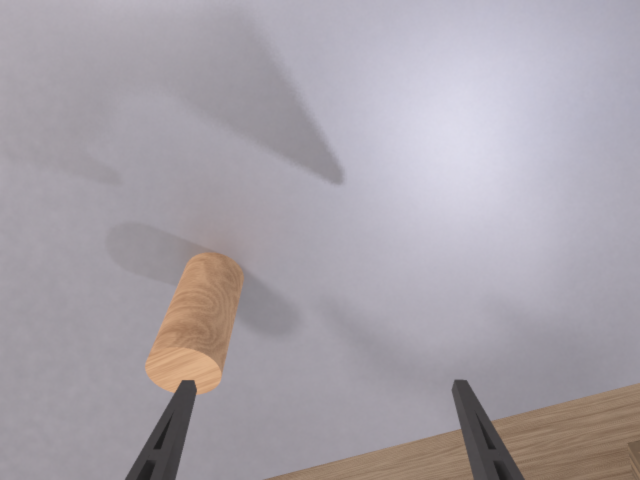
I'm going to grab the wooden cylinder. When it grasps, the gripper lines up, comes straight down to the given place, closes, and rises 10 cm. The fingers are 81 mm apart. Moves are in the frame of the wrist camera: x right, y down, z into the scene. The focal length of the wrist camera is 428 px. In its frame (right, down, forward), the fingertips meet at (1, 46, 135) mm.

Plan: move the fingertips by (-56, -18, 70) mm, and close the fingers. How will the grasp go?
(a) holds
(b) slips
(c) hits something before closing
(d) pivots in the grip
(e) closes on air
a

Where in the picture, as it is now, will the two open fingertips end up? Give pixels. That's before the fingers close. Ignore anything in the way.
(121, 298) and (289, 297)

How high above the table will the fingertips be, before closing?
18 mm

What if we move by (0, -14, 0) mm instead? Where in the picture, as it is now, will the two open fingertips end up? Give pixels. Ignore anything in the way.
(195, 340) and (452, 340)

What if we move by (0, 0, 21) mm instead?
(212, 365) and (434, 365)

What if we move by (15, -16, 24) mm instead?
(254, 319) and (472, 319)

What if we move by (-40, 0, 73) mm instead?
(155, 334) and (322, 334)

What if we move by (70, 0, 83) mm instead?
(381, 330) and (541, 329)

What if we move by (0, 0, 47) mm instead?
(227, 347) and (418, 347)

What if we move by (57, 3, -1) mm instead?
(376, 396) and (636, 396)

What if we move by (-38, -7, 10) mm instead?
(91, 355) and (330, 355)
